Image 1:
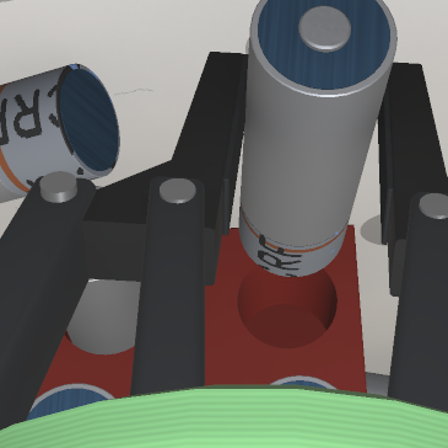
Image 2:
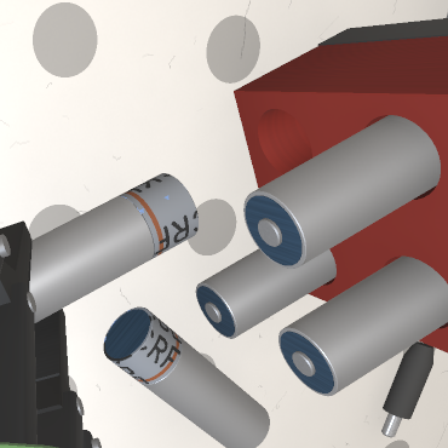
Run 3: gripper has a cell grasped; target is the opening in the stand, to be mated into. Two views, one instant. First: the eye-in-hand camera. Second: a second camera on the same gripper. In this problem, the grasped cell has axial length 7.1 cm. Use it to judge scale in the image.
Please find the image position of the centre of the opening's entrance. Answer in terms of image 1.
[287, 300]
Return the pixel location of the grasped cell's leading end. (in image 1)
[291, 227]
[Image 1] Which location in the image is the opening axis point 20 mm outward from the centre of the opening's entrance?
[289, 264]
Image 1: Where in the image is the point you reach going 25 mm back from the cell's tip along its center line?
[301, 171]
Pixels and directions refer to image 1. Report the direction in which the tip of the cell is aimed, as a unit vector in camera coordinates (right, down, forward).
[-0.08, 0.49, 0.87]
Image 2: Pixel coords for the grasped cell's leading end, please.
[176, 205]
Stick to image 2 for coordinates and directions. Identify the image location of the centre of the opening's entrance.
[283, 144]
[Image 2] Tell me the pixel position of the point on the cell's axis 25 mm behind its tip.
[106, 242]
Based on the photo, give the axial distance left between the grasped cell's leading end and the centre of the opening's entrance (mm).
40.6
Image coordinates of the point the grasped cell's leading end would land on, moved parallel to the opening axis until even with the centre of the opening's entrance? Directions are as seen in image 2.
[286, 144]
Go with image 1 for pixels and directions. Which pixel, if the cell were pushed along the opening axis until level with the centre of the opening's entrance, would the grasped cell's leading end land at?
[287, 304]
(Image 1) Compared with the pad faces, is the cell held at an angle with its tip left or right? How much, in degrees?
3° left
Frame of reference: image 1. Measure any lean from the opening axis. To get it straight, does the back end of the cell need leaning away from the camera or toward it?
Away from the camera
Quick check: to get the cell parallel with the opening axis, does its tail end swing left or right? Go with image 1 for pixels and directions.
left
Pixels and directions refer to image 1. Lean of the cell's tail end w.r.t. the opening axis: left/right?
right
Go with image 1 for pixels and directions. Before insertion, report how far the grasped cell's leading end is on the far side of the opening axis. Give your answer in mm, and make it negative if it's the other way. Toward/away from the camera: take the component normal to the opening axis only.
-1.1
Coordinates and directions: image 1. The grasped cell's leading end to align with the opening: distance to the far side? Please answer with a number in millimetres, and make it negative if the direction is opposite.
+1.1
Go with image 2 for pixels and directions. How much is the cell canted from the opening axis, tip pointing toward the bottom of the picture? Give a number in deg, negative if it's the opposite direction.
+1
